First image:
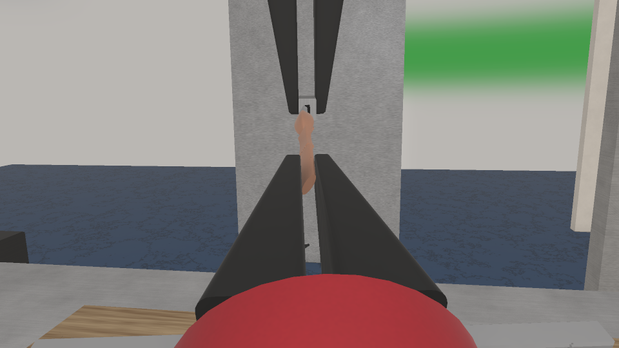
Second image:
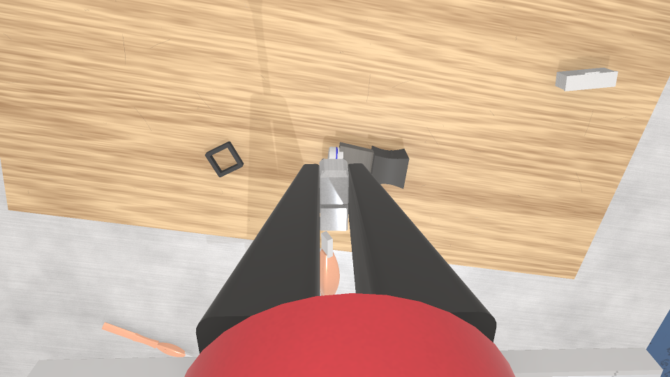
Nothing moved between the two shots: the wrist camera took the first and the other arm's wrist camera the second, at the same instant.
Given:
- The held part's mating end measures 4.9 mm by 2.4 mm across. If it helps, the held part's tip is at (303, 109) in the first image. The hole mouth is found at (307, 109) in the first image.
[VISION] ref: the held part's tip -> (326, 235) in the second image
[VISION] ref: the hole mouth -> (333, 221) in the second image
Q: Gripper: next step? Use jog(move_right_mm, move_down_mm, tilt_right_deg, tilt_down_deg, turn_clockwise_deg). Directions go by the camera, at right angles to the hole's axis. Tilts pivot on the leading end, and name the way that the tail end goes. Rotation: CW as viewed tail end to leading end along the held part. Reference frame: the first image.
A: jog(2.6, 0.6, -1, -11, -29)
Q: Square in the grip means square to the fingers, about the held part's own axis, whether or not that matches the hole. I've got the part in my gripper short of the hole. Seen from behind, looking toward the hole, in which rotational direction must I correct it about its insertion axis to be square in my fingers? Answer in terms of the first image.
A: Counter-clockwise
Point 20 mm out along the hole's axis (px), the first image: (308, 113)
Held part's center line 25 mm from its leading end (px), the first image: (304, 124)
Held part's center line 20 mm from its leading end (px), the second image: (327, 269)
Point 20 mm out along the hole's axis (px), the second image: (333, 262)
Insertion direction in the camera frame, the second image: [0.00, -0.87, -0.49]
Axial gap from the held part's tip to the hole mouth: 6.3 mm
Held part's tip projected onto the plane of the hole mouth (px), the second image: (326, 222)
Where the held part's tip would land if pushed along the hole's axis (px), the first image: (303, 108)
